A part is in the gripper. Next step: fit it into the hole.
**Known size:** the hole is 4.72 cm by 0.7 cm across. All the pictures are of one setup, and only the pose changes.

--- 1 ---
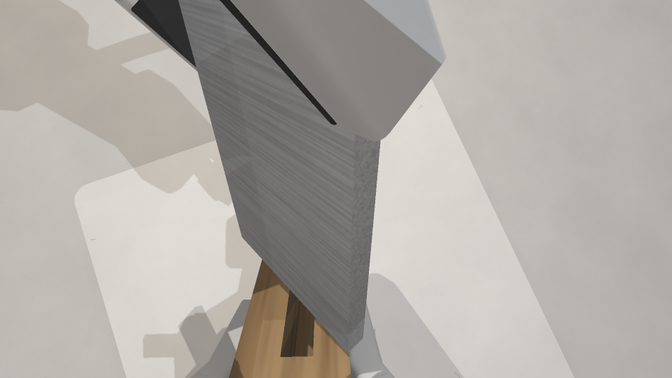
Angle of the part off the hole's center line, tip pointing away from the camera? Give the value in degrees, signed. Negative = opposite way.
11
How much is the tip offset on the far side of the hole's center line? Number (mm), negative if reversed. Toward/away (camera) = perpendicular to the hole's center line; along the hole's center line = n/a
-5.8
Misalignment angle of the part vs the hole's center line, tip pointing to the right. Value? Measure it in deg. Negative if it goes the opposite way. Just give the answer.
3
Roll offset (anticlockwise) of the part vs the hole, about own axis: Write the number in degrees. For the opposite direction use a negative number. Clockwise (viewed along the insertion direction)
40
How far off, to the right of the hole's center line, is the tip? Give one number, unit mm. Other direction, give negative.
-2.7

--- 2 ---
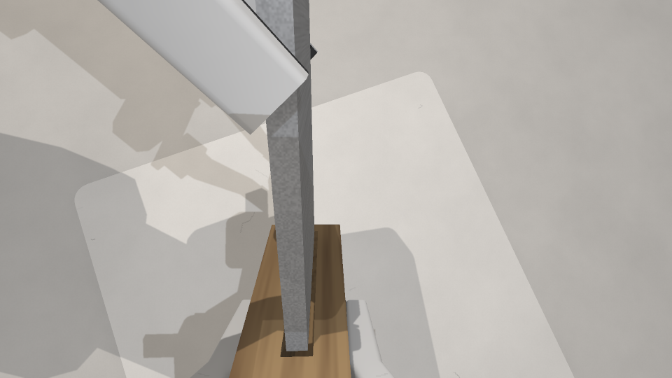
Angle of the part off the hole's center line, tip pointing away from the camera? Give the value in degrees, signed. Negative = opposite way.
0
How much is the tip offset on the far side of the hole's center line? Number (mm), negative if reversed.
-0.1
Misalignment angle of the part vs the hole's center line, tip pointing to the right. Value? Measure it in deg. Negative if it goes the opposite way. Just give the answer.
0
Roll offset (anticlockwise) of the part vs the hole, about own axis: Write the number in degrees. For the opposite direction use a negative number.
0
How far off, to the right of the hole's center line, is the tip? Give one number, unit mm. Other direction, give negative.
0.0

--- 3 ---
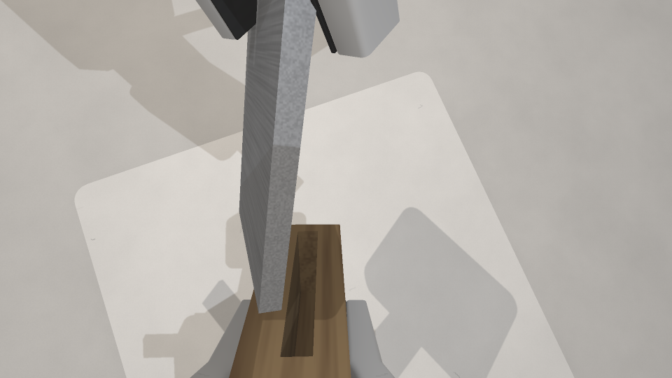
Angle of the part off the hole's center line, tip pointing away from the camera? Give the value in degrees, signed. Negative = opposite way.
-3
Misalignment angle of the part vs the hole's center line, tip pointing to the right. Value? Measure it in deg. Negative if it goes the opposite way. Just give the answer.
-9
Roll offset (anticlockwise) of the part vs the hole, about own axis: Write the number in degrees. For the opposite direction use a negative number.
19
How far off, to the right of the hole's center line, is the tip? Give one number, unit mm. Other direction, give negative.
-12.1

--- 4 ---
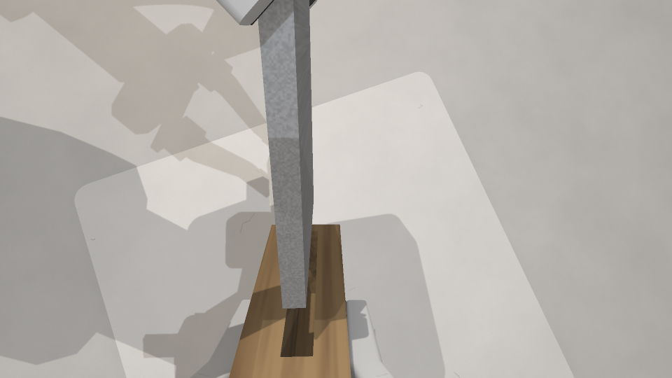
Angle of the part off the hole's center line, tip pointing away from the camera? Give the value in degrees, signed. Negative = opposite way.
0
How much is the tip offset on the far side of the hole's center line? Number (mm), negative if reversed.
0.0
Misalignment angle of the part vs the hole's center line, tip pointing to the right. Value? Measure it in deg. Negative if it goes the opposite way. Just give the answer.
0
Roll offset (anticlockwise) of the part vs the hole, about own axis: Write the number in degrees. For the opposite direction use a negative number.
0
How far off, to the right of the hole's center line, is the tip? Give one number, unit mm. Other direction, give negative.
0.0

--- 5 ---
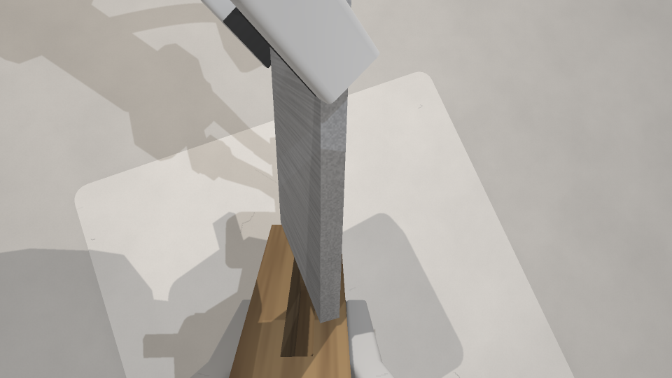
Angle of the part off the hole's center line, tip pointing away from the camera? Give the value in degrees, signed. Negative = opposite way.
0
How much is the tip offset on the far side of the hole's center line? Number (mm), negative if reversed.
4.2
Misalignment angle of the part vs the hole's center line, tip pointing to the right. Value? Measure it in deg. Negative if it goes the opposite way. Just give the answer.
-1
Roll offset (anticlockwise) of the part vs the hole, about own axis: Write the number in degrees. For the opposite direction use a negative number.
19
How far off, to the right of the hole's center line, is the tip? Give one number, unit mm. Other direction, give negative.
0.4

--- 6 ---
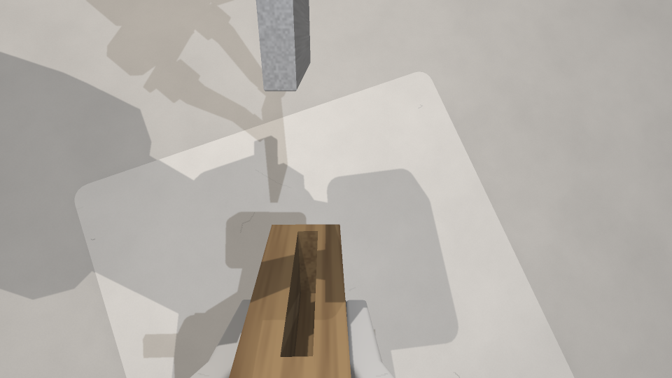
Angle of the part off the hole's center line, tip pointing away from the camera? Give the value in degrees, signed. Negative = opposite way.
0
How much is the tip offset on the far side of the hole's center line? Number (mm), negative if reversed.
0.2
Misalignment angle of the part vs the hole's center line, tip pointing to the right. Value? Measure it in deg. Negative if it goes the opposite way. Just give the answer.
0
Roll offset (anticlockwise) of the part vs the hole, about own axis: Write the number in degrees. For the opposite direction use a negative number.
0
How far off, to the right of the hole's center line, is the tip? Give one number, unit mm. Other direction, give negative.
0.0

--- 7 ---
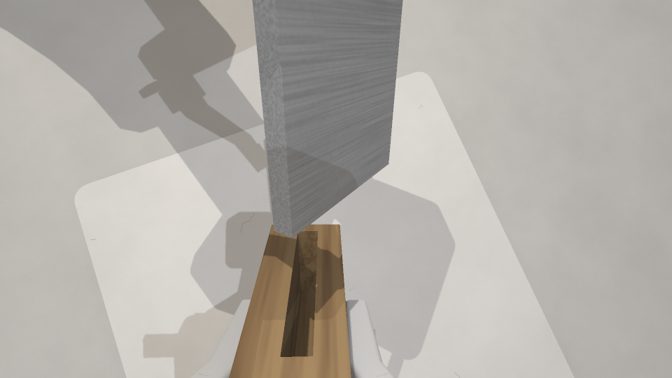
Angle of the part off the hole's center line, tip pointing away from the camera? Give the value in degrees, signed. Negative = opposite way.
0
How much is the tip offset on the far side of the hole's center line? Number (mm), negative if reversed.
0.9
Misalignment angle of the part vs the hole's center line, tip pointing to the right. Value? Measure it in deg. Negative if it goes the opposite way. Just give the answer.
0
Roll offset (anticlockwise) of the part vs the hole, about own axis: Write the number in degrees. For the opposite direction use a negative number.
-34
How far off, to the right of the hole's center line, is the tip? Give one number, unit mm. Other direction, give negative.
10.6

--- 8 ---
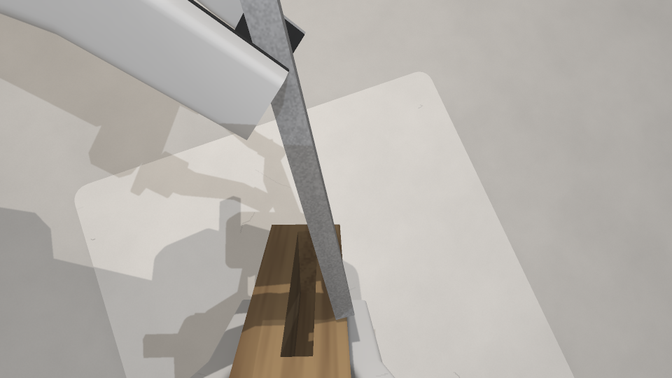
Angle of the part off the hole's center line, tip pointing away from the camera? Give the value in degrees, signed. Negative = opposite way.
5
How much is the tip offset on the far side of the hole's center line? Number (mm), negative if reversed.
6.9
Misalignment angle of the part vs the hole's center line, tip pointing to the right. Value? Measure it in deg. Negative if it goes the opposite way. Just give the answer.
12
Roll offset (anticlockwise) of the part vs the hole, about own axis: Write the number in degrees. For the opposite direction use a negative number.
6
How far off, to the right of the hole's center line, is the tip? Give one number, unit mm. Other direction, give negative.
8.5
